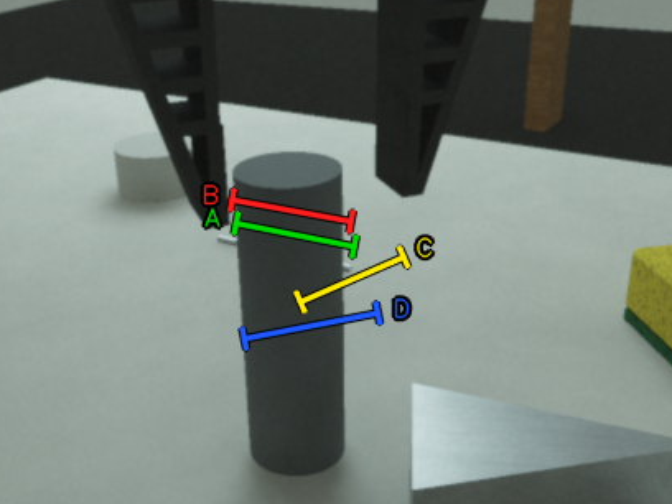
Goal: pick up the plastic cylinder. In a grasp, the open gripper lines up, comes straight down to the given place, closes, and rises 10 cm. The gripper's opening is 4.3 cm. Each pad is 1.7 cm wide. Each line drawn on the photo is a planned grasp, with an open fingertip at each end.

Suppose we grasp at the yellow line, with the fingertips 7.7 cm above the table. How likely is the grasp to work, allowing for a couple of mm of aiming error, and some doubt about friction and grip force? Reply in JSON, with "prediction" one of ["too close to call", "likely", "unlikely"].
{"prediction": "unlikely"}
